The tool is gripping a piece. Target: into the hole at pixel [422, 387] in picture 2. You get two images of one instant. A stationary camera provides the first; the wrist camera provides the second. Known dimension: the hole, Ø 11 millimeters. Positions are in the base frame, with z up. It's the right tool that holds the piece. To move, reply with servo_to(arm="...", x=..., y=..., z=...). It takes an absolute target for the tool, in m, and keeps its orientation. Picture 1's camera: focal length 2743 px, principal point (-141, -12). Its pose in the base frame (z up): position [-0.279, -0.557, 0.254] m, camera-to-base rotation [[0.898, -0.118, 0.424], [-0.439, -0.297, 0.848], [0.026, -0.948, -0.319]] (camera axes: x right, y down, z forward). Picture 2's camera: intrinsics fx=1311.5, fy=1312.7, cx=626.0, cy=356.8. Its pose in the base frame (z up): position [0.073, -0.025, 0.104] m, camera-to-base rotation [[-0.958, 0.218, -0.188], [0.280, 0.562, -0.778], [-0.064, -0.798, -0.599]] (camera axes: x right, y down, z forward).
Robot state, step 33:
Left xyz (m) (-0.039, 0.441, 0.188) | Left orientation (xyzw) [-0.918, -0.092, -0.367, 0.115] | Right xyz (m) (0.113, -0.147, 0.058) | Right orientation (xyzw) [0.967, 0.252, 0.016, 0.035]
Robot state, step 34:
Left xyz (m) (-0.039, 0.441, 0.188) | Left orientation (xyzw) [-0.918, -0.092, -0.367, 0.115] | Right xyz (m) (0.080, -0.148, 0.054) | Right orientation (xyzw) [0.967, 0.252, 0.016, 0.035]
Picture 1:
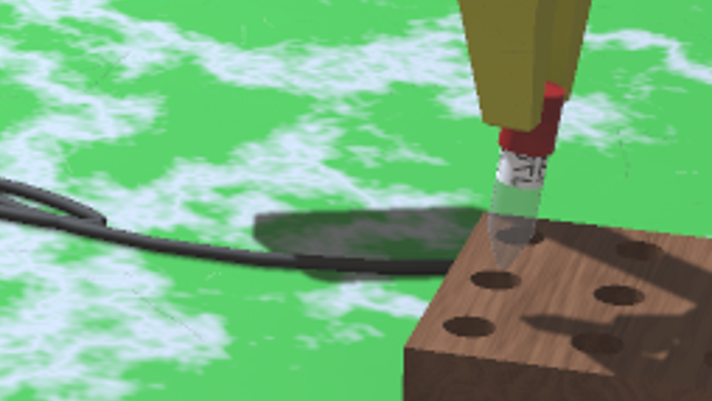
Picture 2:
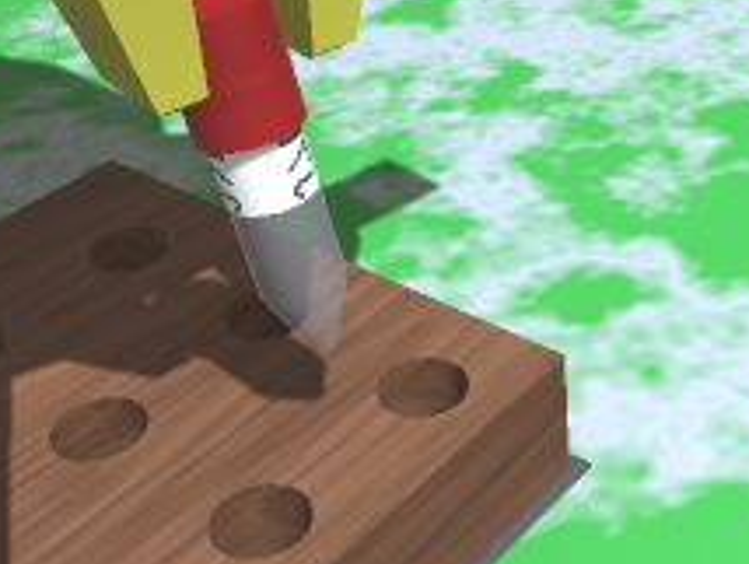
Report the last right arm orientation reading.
[0.967, 0.252, 0.016, 0.035]
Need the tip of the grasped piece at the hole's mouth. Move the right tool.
servo_to(arm="right", x=0.070, y=-0.151, z=0.043)
